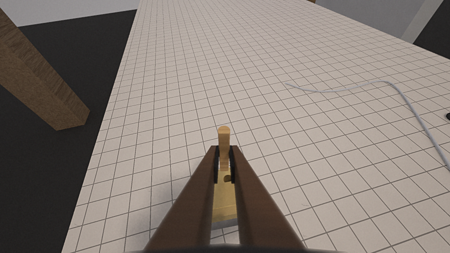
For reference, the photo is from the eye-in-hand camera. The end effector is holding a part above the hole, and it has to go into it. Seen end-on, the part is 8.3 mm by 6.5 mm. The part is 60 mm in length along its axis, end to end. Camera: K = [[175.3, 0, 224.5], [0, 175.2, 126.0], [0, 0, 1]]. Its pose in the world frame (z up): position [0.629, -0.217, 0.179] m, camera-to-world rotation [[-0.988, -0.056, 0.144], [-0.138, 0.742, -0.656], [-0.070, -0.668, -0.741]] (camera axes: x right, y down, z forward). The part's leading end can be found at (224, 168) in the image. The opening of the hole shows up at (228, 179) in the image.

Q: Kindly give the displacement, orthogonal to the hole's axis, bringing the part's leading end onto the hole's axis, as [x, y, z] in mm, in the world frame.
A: [-3.0, 2.4, 0.0]

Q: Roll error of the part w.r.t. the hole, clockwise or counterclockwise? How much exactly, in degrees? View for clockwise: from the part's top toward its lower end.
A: Unclear from this view: probably between 34° clockwise and 4° clockwise. I'd look again from closer, or from another side.

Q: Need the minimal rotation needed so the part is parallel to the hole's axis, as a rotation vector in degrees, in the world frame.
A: [4, 5, 0]

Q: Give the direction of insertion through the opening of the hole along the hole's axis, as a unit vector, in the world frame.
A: [0.00, 0.00, -1.00]

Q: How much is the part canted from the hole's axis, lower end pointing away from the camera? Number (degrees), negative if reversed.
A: 5

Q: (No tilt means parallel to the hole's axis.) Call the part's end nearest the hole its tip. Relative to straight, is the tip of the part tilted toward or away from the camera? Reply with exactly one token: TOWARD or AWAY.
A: AWAY

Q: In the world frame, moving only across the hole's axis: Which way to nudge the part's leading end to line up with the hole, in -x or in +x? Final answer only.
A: -x

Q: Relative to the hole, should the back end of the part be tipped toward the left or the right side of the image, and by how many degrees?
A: Toward the left side, 3 degrees

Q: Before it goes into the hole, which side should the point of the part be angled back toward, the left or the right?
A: It should be angled back toward the right.

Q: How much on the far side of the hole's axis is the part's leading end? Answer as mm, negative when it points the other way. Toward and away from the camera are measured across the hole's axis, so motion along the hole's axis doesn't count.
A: 3

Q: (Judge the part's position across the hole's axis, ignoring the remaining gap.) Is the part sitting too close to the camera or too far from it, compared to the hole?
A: Too far

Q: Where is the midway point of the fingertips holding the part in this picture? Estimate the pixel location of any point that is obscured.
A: (224, 151)

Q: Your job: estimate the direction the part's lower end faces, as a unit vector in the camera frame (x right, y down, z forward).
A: [0.00, 0.61, 0.79]

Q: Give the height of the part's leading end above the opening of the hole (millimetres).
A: 16 mm

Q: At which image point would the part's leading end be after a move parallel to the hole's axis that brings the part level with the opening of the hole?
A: (225, 176)

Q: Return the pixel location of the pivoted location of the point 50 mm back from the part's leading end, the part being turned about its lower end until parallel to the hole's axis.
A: (219, 134)
